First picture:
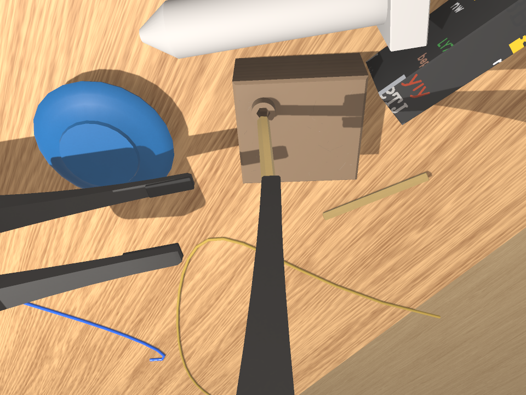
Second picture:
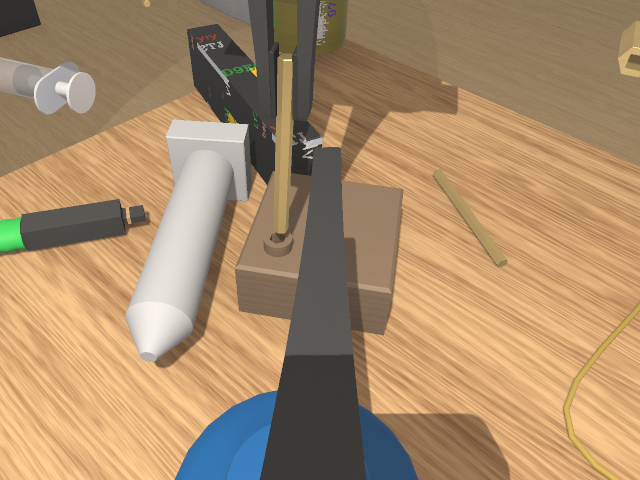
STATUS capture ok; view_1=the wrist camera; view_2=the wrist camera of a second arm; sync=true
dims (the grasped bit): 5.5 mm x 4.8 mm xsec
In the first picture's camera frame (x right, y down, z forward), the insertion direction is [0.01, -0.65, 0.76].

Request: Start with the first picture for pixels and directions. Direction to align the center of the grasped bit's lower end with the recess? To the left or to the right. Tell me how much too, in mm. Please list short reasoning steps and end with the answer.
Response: Tip at (263, 120), recess at (263, 113)
Gap along the axis ≈ 4.5 mm
Pushed straight in, it lands at (263, 115)
Its miss has a component of 0.0 px to the left
Scale that way ≈ 2.21 px/mm
Offset = 0.0 / 2.21 = 0.0 mm
Final answer: 0.0 mm
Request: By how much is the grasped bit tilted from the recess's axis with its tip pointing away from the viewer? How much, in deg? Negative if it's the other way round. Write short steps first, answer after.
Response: If it were straight, the grasped bit would be seen about 31° from end-on
It's seen about 32° from end-on
Its rear end leans 32 - 31 = 1° away from the viewer, so its tip points toward the viewer
Final answer: -1
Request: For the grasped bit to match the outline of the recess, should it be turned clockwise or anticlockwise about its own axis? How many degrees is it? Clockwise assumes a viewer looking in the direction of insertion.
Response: 10° anticlockwise
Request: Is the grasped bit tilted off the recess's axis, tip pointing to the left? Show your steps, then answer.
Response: Tip at (263, 120)
30 mm back along its center line: (266, 161)
If it were straight, that would be at (262, 160)
The difference has a component of 4.4 px to the right
At about 2.54 px/mm, that's 4.4 / 2.54 = 1.7 mm
Its rear end leans asin(1.7 / 30) = 3° that way, so its tip points to the left
Final answer: Yes
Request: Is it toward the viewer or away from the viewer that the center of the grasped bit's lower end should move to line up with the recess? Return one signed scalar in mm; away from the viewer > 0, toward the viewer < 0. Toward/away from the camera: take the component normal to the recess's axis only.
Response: -1.2
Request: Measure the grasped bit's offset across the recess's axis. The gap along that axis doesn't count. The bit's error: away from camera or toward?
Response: Away from the camera.
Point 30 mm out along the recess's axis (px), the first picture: (262, 151)
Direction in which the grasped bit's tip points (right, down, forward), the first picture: [-0.05, -0.67, 0.74]
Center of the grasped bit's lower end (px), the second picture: (280, 229)
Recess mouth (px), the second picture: (277, 237)
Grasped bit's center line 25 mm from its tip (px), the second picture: (282, 173)
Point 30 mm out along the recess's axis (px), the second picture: (276, 174)
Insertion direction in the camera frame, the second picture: [-0.04, 0.71, 0.70]
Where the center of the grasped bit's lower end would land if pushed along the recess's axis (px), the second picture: (280, 238)
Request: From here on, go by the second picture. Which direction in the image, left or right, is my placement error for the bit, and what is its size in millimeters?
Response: Right, 1.1 mm
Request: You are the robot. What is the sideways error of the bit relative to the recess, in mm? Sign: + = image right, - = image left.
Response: +1.1 mm
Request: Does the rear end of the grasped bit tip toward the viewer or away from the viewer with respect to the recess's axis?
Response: Away
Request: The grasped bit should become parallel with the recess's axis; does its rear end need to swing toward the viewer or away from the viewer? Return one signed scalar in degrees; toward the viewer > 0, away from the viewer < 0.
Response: 3
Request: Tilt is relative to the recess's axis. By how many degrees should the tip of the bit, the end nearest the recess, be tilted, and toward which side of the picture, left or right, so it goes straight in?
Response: 2° to the right
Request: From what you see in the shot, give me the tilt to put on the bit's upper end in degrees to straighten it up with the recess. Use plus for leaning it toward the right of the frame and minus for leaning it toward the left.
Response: -2°
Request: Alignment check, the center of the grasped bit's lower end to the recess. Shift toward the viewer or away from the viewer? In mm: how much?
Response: 0.4 mm away
